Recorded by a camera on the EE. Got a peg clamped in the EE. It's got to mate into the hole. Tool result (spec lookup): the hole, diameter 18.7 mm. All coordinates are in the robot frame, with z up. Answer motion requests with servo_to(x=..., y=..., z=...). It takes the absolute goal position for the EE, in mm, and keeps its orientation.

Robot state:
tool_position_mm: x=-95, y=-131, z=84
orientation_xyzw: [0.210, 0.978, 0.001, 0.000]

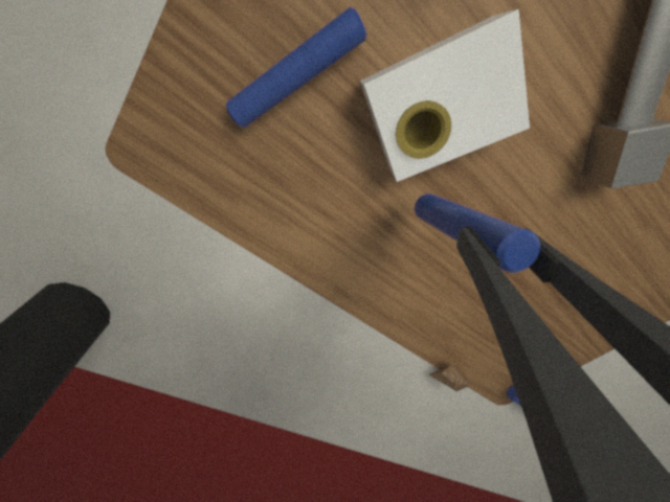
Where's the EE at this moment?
x=-95, y=-131, z=84
